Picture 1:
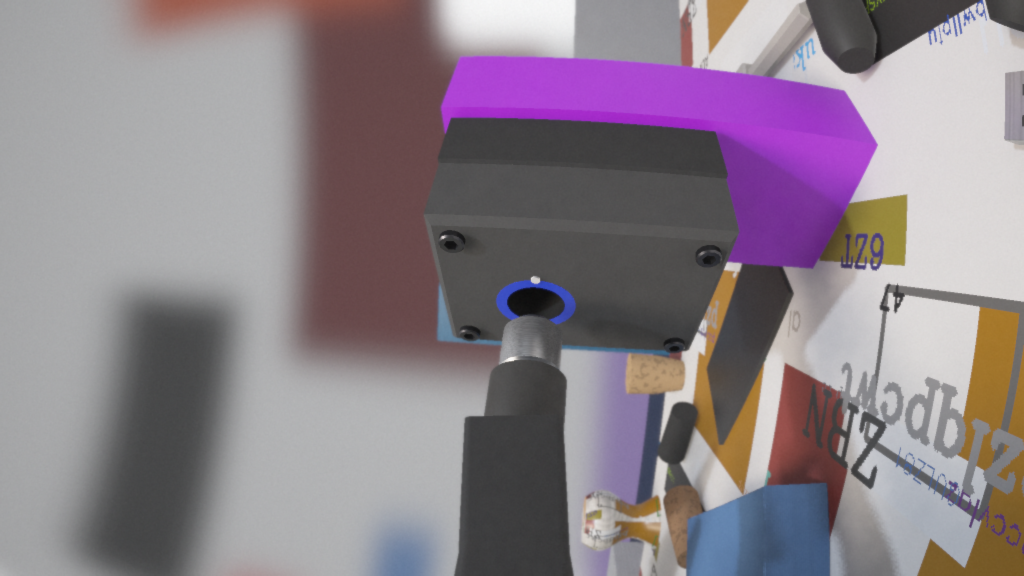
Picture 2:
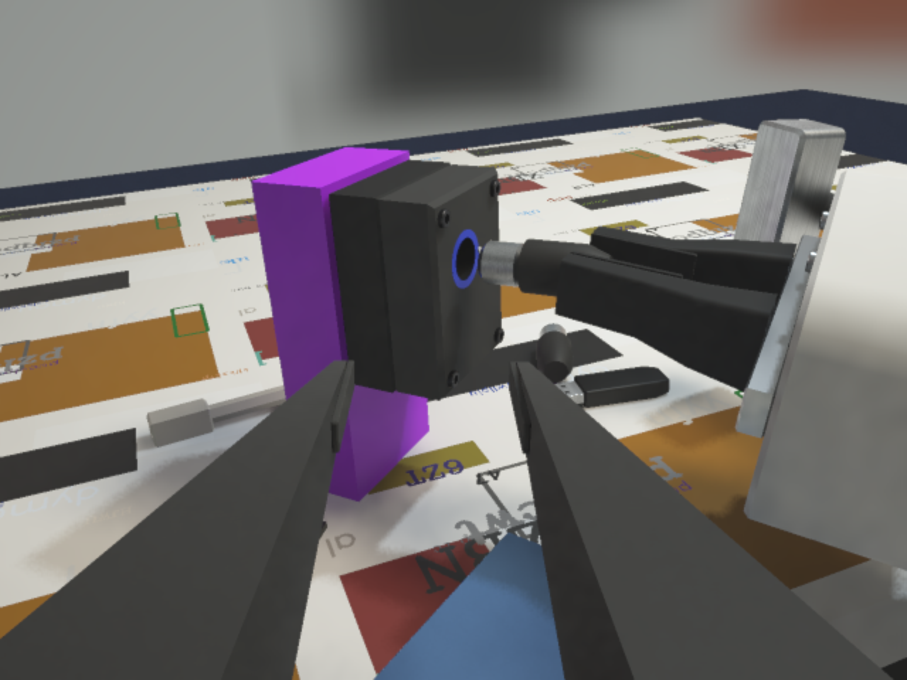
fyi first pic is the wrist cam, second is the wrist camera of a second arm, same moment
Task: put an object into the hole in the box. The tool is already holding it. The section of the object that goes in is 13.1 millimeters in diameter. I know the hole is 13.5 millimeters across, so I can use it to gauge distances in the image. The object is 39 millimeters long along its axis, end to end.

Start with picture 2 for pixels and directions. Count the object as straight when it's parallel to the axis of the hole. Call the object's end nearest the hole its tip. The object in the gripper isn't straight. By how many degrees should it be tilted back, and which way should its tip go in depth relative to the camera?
3°, tip away from the camera

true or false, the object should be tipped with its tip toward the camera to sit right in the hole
false
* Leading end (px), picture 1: (533, 327)
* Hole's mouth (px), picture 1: (535, 304)
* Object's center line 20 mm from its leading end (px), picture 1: (525, 405)
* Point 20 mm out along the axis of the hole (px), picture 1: (528, 382)
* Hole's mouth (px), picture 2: (465, 259)
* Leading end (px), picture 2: (483, 261)
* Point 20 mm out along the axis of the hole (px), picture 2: (525, 266)
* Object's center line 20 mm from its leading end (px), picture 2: (545, 267)
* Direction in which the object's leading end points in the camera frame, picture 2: [-0.91, -0.13, 0.39]
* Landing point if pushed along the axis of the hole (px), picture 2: (465, 259)
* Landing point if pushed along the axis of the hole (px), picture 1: (535, 305)

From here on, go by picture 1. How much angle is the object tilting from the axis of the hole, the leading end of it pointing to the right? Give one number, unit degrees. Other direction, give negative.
0
